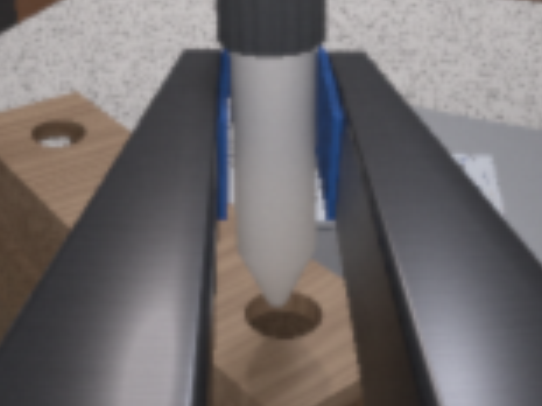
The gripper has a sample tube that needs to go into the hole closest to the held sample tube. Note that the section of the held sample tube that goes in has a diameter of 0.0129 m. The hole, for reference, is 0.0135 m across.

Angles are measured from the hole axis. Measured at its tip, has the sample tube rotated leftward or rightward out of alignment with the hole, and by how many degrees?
Rightward, 3.0°
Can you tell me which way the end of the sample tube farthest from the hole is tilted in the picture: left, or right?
Left
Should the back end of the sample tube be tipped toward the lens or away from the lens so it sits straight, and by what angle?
Toward the lens, 2.3°
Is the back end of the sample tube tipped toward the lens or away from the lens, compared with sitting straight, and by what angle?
Away from the lens, 2.3°
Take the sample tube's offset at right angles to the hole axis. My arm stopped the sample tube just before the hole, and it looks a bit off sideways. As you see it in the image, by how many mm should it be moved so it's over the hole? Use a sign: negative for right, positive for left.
-1 mm
